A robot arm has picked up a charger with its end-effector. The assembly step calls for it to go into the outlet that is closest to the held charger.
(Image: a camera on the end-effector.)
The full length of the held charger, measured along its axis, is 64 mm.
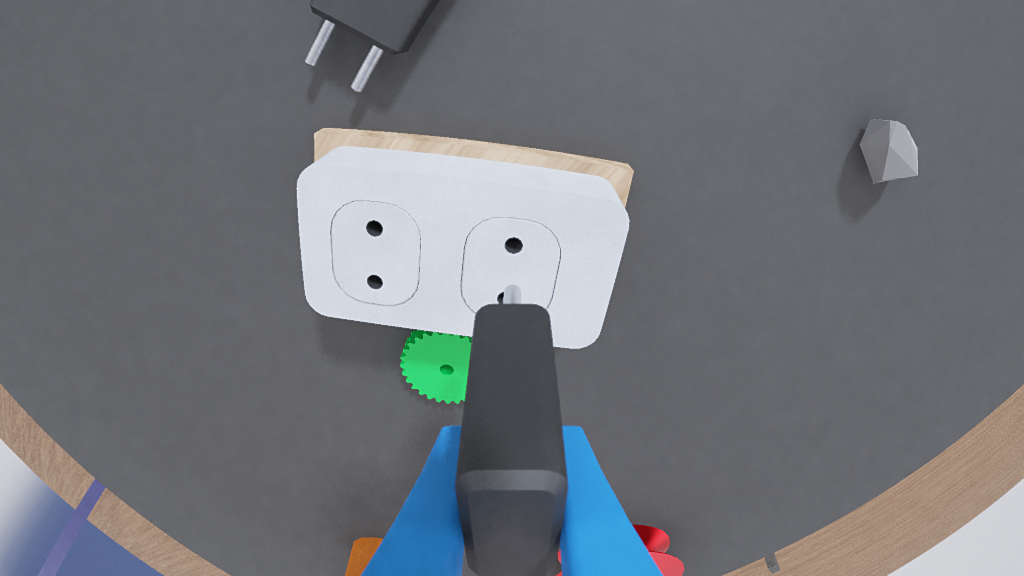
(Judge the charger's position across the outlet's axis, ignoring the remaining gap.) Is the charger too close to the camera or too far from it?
Too far

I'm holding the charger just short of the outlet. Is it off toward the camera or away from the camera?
It's off away from the camera.

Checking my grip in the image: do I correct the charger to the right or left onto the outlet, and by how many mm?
Left, 1.6 mm

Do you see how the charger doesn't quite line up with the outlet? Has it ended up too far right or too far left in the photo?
It's ended up too far right.

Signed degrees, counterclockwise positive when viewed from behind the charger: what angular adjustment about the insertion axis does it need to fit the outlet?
-8

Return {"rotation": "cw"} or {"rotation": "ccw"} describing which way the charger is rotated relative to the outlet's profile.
{"rotation": "ccw"}
